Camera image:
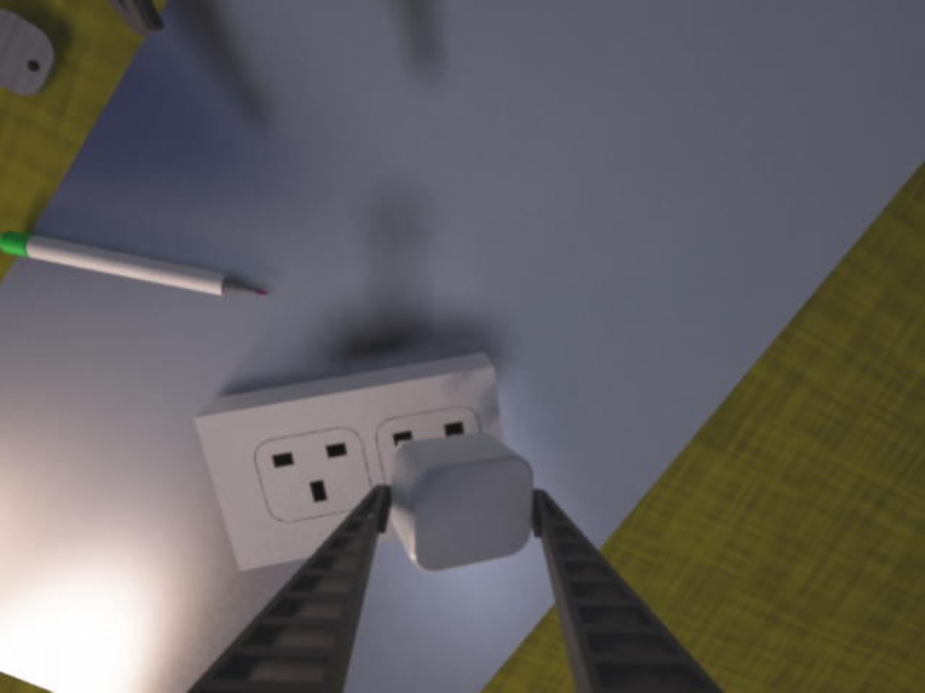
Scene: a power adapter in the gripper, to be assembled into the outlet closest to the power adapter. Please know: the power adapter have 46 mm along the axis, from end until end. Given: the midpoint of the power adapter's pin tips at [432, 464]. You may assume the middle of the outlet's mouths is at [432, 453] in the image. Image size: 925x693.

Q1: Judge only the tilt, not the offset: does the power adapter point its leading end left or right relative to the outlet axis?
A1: left

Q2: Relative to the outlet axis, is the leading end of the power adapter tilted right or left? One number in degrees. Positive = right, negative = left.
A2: -15

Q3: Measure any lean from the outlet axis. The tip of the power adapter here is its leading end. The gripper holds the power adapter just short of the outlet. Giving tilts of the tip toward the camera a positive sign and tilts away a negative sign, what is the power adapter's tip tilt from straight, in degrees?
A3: -4°

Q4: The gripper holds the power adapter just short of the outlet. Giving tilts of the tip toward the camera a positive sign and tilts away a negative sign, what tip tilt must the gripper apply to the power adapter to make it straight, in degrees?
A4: +4°

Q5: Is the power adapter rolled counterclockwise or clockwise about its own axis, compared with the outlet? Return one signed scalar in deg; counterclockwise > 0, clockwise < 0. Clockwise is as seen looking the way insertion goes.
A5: -10

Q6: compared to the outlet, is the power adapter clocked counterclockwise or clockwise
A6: clockwise
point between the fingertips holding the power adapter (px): [460, 493]
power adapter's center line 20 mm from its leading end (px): [448, 483]
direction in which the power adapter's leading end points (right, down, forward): [-0.36, -0.13, 0.92]
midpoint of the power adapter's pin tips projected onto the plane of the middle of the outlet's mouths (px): [430, 452]
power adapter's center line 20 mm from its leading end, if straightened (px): [435, 489]
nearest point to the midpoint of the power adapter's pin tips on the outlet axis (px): [433, 465]
